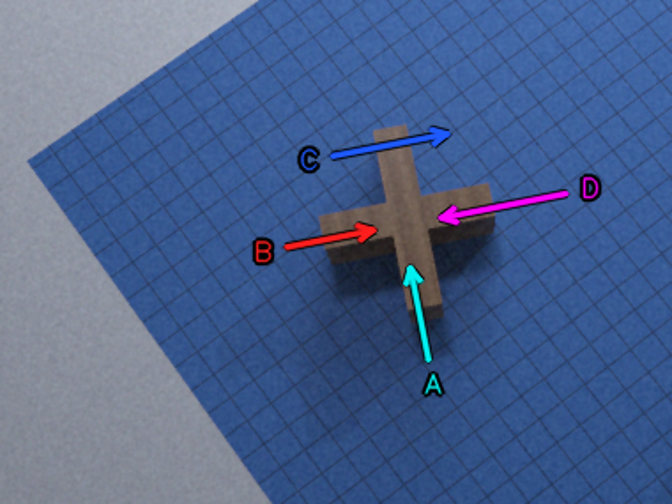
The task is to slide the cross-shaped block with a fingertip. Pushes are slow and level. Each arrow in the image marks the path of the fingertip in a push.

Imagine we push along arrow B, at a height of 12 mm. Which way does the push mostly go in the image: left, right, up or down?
right

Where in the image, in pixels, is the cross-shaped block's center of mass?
(408, 224)

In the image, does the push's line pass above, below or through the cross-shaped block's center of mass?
Through it

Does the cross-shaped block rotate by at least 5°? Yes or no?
No
